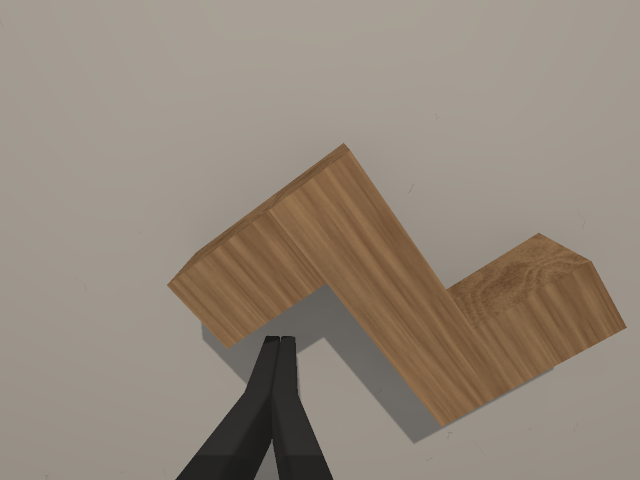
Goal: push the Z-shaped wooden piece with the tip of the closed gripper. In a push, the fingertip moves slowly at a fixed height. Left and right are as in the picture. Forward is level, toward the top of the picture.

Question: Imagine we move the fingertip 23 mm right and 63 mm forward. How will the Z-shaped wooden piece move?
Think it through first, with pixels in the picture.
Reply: The push goes from [280, 359] to [363, 151].
In the picture, it goes mostly up.
The center of mass is at [393, 287].
The push's line passes left of the center of mass.
Pushing up, left of the center of mass, turns it clockwise.
Answer: It slides, and turns clockwise by about 45° (seen from above).

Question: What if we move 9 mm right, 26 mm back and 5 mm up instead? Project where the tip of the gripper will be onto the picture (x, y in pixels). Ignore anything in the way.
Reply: [309, 435]

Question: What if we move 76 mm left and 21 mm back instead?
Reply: [51, 413]

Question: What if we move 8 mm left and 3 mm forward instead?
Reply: [254, 350]
